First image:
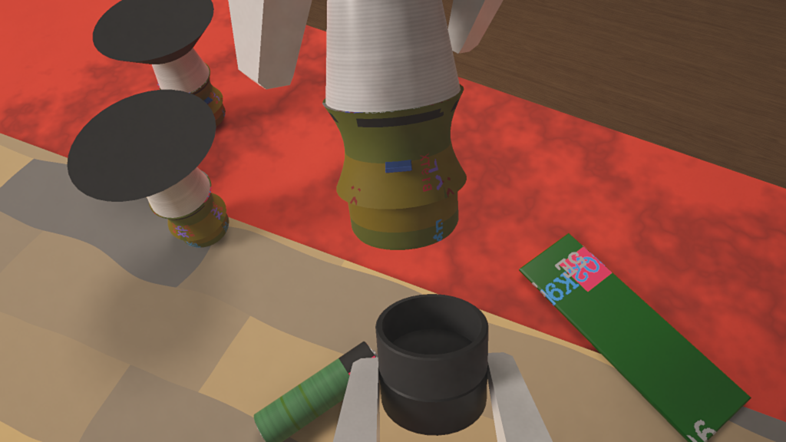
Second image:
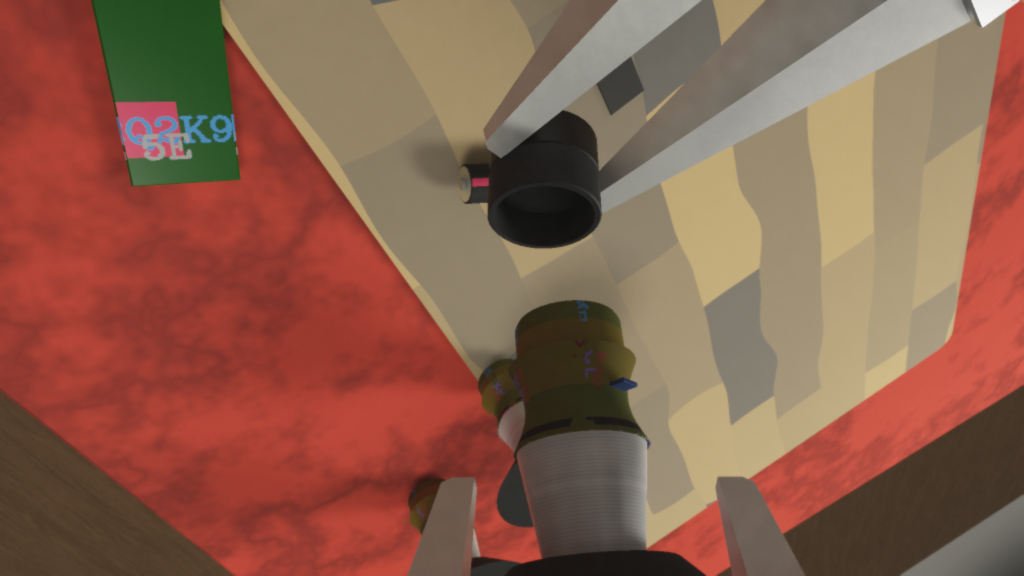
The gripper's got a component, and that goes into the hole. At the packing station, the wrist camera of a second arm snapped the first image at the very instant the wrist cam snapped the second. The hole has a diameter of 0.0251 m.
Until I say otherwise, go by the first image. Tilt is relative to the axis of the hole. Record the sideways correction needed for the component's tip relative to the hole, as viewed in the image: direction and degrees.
Left, 2°

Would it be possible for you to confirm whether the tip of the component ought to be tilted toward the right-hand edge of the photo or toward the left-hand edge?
It ought to be tilted toward the left-hand edge.

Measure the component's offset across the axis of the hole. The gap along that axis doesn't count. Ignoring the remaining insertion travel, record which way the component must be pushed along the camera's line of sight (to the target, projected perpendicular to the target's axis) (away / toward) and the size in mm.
Away, 2 mm

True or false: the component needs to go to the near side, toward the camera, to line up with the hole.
False

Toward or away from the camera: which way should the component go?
Away from the camera

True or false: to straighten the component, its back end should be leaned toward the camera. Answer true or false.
false

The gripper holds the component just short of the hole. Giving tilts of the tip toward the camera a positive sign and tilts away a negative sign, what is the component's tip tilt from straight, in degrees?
-4°

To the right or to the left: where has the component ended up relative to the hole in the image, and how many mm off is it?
To the left, 5 mm

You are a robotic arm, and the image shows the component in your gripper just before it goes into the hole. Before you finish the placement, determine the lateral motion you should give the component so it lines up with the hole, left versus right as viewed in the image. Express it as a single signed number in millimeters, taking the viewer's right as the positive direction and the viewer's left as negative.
+5 mm
